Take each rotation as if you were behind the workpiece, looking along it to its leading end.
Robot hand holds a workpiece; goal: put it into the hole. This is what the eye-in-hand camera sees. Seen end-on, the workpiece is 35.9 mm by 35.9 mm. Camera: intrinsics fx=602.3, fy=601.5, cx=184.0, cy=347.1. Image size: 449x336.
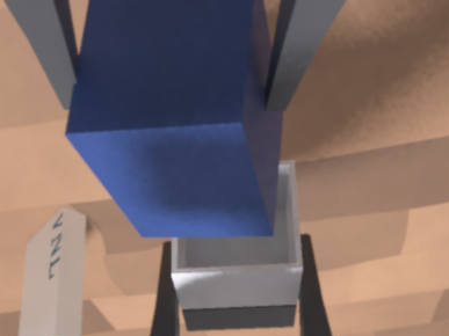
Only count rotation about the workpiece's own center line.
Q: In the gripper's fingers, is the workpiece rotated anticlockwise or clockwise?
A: Clockwise
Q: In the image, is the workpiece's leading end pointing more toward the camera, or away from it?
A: Away
